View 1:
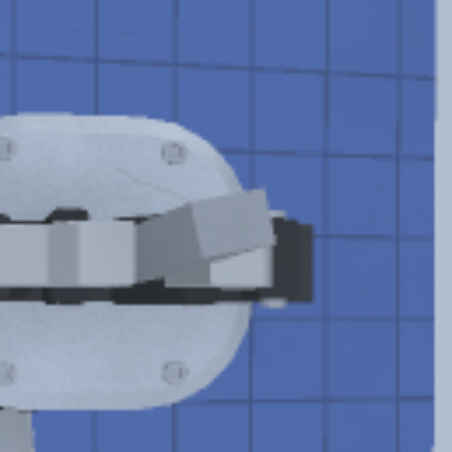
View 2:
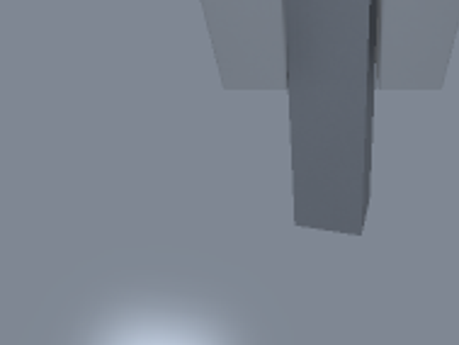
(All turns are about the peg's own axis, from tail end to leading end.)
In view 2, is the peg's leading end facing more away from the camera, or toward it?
Away
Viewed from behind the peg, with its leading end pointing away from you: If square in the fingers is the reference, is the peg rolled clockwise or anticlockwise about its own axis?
Clockwise
